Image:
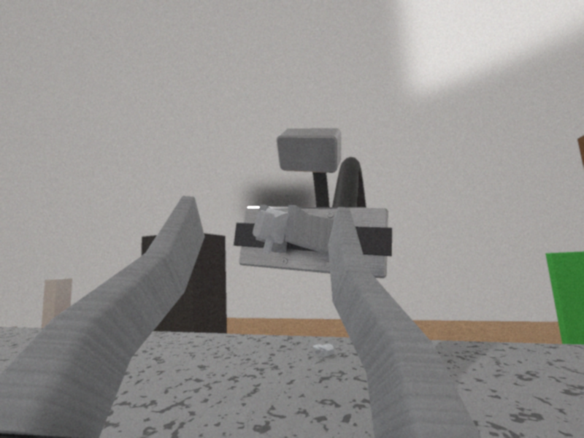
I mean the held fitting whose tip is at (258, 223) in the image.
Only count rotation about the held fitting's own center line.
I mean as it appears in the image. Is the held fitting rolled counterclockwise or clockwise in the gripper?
clockwise
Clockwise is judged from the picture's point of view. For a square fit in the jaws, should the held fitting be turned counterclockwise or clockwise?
counterclockwise
